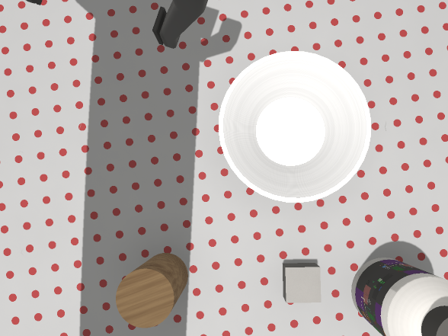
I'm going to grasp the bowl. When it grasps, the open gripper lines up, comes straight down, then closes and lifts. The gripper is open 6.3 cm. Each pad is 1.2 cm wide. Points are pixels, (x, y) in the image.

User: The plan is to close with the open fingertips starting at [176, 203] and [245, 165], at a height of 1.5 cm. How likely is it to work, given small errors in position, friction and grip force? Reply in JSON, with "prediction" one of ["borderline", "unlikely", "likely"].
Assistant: {"prediction": "unlikely"}
